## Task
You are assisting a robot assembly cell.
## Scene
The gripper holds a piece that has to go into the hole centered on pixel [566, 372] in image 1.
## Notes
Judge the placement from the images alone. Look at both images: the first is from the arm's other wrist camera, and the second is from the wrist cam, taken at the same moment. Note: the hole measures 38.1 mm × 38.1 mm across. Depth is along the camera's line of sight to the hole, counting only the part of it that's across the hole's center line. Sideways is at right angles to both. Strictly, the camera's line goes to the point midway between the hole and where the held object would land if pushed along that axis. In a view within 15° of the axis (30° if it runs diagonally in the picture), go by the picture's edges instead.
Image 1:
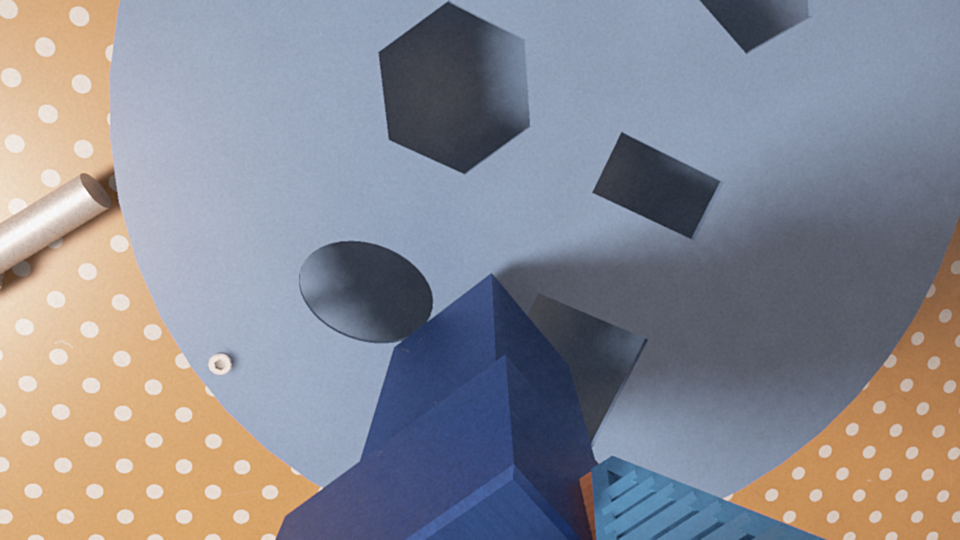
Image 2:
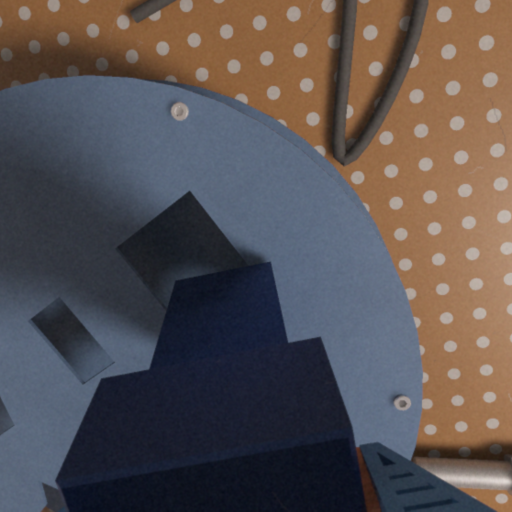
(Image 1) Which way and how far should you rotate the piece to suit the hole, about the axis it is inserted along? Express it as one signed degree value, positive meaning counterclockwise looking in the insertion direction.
+26°
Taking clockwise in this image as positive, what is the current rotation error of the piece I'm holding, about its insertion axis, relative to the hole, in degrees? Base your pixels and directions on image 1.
+26°
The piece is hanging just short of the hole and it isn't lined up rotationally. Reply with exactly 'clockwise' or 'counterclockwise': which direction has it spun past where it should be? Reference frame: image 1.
clockwise
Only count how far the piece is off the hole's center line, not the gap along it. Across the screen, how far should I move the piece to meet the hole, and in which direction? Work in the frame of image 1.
19 mm to the right
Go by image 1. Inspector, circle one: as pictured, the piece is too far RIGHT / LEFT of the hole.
Left
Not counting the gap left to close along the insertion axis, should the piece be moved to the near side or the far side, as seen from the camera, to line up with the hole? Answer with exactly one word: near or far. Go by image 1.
far
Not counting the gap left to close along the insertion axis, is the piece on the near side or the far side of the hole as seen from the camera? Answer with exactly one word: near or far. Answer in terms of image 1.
near
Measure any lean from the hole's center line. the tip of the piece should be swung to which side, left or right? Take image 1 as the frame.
left
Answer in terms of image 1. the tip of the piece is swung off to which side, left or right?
right
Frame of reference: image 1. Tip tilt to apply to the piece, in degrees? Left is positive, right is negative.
+9°
